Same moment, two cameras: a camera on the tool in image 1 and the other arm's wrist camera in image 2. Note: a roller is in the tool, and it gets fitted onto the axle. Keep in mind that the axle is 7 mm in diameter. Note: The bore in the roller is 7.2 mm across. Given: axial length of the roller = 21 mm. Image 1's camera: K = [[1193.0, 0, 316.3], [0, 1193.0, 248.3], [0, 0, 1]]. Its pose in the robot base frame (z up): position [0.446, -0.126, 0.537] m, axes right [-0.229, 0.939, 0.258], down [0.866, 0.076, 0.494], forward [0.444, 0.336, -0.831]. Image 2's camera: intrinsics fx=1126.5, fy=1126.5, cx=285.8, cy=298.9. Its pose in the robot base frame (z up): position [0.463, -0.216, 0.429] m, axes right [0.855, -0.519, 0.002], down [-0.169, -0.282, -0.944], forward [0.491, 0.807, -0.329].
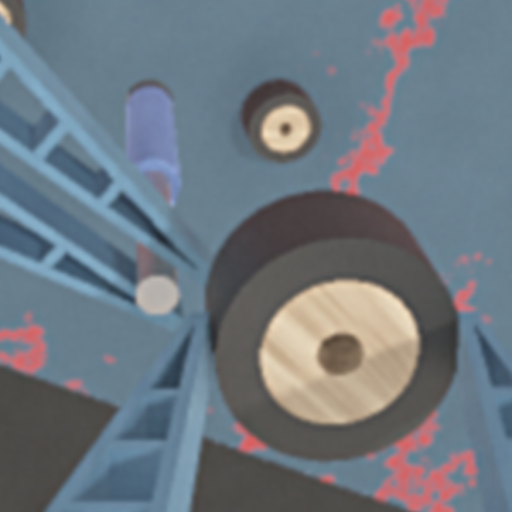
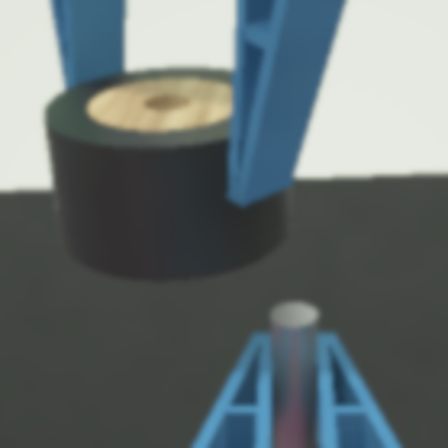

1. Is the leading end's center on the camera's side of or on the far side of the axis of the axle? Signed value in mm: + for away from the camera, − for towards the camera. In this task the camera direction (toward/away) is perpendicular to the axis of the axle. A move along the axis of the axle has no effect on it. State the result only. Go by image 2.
19

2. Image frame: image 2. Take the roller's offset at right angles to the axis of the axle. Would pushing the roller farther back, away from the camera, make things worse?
Yes

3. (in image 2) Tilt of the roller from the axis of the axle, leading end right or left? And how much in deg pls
right, 1°

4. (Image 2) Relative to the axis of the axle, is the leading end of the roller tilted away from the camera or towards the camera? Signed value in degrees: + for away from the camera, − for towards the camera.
-1

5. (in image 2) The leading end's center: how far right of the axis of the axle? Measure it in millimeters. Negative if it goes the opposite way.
-17

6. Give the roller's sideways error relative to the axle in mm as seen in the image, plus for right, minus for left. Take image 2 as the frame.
-17 mm
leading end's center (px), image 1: (317, 294)
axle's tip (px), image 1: (157, 295)
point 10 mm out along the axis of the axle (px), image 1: (158, 322)
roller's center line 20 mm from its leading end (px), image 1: (339, 351)
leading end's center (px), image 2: (177, 229)
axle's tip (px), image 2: (293, 314)
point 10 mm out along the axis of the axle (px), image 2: (292, 254)
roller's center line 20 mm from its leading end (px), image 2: (167, 108)
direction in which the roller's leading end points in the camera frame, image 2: [0.03, 0.88, 0.48]
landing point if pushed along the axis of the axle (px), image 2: (179, 258)
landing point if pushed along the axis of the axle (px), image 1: (312, 281)
